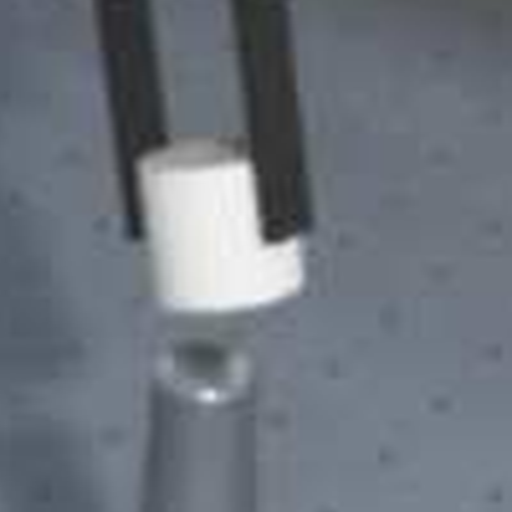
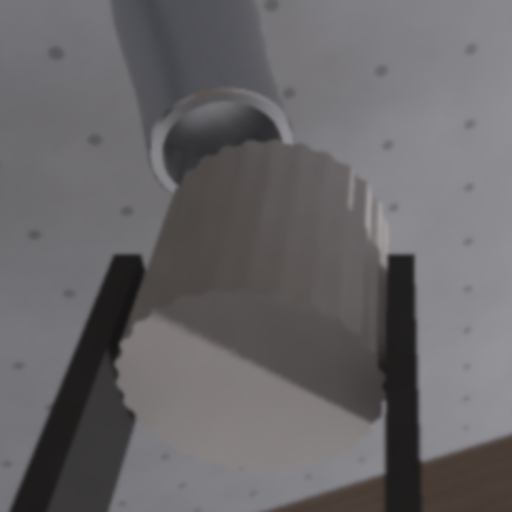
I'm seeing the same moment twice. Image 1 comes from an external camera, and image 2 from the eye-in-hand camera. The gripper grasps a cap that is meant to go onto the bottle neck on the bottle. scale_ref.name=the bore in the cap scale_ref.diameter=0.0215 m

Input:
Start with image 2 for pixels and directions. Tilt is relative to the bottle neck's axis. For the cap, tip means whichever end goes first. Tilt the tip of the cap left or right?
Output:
Left
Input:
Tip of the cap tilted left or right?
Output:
Right
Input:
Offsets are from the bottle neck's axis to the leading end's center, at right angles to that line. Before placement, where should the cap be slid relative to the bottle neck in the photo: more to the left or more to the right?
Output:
It should be slid more to the left.
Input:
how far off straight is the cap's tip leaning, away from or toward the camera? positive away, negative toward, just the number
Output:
+10°
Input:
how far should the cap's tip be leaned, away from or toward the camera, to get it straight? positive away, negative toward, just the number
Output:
-10°
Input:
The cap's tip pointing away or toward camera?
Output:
away
